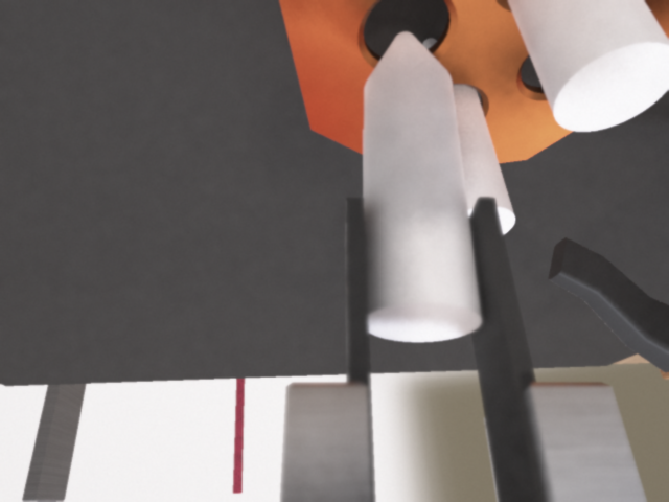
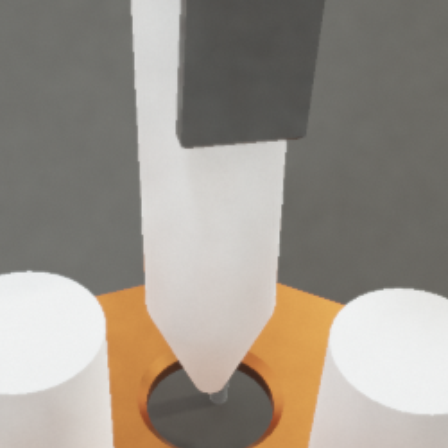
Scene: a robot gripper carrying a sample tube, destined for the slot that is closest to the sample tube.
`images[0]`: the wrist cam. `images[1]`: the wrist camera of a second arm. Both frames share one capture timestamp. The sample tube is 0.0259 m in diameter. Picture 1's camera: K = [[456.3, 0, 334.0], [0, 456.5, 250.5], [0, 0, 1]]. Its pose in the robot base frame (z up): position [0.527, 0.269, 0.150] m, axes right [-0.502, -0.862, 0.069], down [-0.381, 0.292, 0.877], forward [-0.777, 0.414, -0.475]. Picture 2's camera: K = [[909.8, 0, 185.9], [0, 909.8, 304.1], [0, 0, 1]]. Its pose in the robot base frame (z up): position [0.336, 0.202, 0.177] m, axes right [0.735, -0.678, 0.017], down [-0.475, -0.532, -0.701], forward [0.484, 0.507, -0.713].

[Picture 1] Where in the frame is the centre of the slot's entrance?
(407, 34)

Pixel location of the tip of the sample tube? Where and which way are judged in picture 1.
(404, 40)

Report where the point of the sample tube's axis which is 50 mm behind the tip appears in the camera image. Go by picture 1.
(411, 164)

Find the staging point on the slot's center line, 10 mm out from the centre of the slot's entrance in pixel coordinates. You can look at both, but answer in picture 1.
(412, 55)

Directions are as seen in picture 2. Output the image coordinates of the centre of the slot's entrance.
(210, 396)

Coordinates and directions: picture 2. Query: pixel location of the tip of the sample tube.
(209, 382)

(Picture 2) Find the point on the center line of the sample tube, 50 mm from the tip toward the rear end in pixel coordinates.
(211, 186)

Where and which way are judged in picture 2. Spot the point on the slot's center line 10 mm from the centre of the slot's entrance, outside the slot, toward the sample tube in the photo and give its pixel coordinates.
(212, 366)

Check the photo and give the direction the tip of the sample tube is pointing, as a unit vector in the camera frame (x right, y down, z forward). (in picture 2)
[0.01, 0.77, 0.64]

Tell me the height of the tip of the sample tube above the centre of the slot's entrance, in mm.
3.2 mm

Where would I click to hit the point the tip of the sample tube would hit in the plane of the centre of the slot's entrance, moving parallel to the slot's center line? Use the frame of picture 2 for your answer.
(209, 391)

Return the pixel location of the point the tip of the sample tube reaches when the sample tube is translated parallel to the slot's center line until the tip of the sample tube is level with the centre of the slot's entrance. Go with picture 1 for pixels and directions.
(403, 34)

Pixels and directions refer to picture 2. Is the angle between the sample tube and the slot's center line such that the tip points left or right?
Right
